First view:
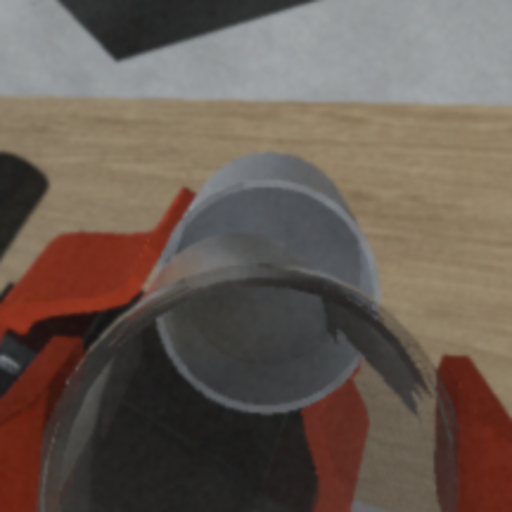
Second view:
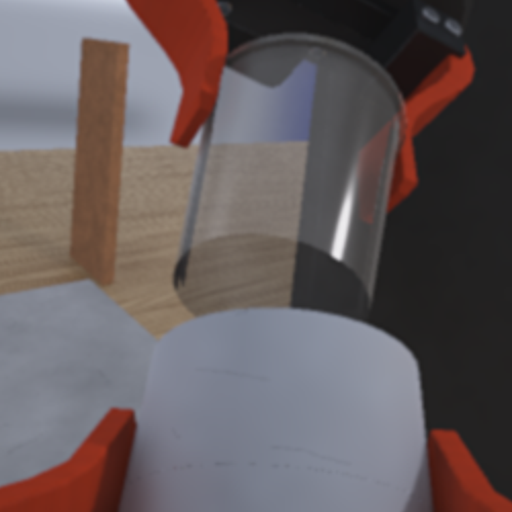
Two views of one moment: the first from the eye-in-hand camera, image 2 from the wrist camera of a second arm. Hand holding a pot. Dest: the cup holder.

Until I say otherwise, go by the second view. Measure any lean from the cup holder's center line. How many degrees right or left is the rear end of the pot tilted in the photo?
5° right.
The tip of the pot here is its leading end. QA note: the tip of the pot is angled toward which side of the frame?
Left
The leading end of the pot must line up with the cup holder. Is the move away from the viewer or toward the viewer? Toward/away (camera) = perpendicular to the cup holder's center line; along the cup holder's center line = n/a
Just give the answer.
away
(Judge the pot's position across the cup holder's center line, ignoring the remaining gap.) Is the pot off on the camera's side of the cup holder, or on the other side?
the camera's side
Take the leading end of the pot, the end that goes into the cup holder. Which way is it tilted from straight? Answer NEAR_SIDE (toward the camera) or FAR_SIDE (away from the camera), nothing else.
NEAR_SIDE
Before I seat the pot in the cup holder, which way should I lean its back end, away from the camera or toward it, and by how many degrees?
Toward the camera, by 3 degrees.
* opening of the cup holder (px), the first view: (267, 294)
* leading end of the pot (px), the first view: (235, 331)
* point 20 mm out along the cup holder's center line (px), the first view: (265, 335)
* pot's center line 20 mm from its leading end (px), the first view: (242, 384)
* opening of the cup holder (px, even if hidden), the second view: (284, 373)
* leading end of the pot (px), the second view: (269, 297)
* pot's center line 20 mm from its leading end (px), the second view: (286, 207)
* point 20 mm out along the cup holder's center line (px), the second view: (290, 265)
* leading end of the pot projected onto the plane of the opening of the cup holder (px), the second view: (265, 358)
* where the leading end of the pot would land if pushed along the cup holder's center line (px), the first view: (238, 310)
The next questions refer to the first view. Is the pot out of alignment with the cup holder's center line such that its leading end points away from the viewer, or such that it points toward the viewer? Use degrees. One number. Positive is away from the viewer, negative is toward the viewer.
+1
